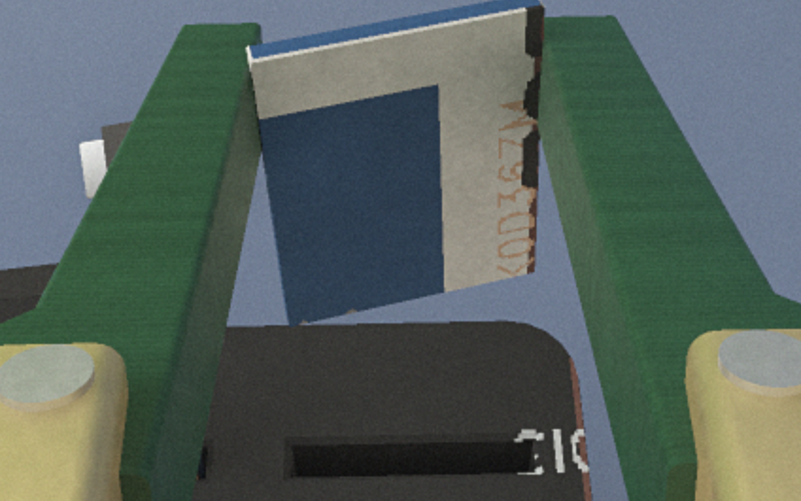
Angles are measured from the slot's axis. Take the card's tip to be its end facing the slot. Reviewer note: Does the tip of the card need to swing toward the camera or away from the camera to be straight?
The tip needs to swing 10° away from the camera.
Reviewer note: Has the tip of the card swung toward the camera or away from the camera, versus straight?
The tip has swung 10° toward the camera.
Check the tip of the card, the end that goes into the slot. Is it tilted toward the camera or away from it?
Toward the camera
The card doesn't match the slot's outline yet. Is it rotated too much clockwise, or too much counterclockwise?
It's rotated too much counterclockwise.
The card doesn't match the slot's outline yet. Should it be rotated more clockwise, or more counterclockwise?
It should be rotated more clockwise.
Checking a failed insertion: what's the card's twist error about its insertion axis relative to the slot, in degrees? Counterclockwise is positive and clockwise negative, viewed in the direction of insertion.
14°
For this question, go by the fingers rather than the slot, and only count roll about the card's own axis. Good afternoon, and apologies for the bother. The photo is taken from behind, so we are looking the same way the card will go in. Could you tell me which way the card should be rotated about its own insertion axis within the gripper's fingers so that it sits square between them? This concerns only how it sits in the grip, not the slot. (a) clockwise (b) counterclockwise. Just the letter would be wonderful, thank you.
a
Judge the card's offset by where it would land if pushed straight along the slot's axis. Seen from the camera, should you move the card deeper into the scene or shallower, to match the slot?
Shallower
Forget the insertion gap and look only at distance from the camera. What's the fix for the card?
Move it toward the camera.
